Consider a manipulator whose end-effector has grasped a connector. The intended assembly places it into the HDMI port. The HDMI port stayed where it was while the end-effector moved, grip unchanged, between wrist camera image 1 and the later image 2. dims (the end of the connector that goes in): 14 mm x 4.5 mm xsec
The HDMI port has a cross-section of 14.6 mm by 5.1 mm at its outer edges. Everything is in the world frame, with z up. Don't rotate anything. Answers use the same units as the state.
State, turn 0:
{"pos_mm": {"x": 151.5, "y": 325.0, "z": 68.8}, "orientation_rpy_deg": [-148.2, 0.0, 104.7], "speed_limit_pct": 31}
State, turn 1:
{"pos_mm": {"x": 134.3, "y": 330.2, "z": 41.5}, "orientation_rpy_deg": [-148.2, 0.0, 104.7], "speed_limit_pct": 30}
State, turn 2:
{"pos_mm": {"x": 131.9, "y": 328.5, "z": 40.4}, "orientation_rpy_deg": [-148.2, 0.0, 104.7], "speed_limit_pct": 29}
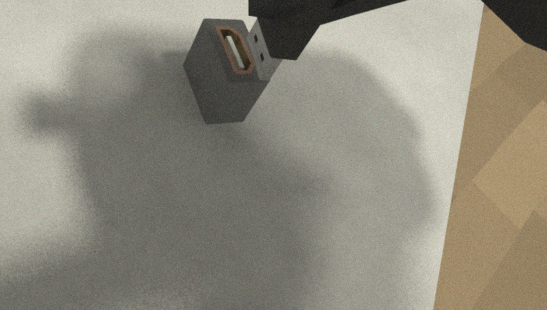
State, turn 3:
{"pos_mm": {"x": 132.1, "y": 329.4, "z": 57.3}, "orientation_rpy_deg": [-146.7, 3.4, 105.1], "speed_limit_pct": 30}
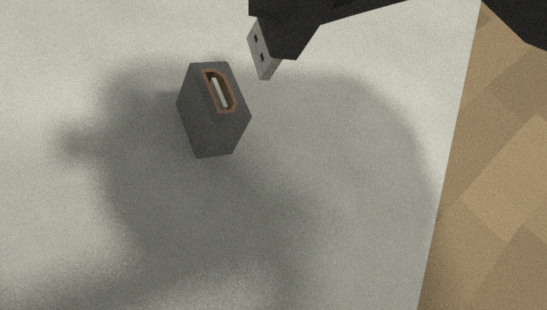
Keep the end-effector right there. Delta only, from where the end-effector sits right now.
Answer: {"x": 0.0, "y": 0.0, "z": 0.0}

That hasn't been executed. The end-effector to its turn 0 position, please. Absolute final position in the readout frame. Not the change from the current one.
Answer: {"x": 151.5, "y": 325.0, "z": 68.8}
